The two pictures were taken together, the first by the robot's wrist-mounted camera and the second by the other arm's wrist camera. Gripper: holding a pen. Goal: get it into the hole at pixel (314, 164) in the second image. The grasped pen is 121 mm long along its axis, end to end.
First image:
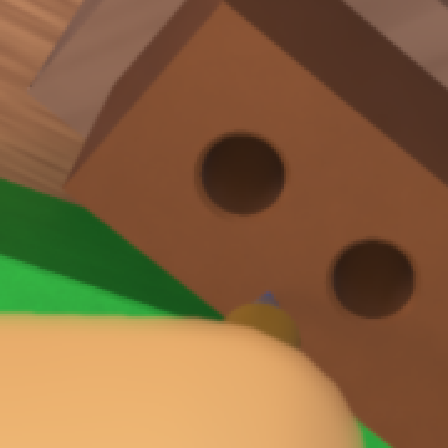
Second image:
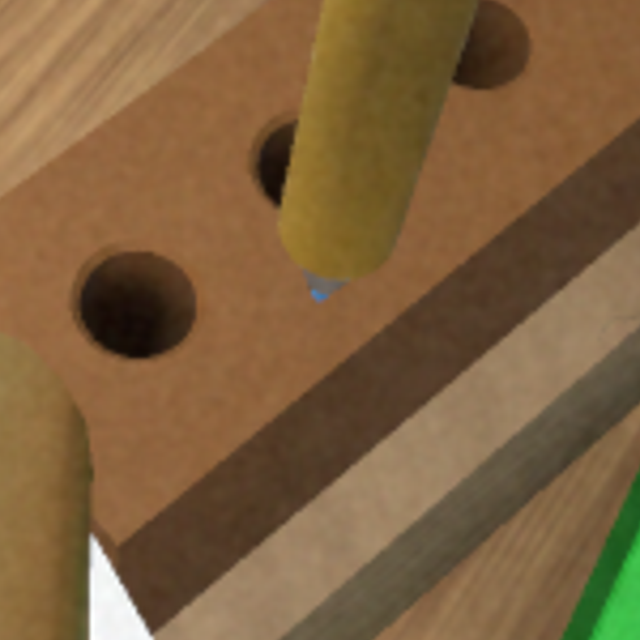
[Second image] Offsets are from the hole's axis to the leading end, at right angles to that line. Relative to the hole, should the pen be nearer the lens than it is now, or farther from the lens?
Farther
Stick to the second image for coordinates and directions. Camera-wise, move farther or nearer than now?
Farther
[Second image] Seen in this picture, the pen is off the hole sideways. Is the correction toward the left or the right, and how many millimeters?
Toward the left, 3.1 mm
